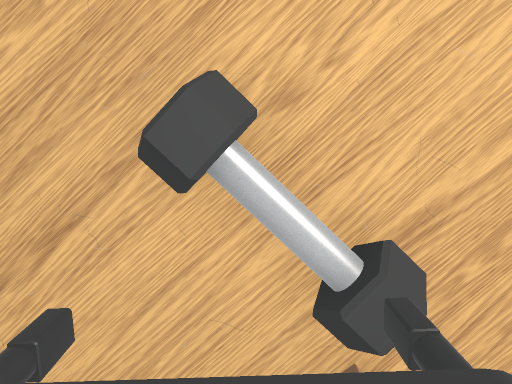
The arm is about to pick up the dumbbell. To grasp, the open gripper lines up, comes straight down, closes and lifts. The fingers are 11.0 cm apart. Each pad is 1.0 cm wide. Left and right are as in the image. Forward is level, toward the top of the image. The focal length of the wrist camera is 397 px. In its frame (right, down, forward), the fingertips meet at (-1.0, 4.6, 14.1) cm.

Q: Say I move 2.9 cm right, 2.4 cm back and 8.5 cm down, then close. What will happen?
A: A finger hits the dumbbell on the way in.

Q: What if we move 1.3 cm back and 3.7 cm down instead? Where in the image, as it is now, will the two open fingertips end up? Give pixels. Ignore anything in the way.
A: (112, 312) and (355, 305)

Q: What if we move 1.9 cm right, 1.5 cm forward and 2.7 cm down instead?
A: (147, 258) and (410, 250)

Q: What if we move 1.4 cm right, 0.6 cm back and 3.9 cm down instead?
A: (144, 295) and (386, 287)

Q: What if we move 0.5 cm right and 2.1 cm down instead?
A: (110, 300) and (380, 291)

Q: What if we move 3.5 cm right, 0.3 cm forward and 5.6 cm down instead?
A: (195, 264) and (417, 257)

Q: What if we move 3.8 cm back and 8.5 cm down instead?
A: (143, 315) and (332, 309)

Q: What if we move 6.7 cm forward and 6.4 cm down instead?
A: (122, 131) and (347, 125)

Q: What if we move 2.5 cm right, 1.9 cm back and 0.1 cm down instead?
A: (148, 372) and (449, 363)
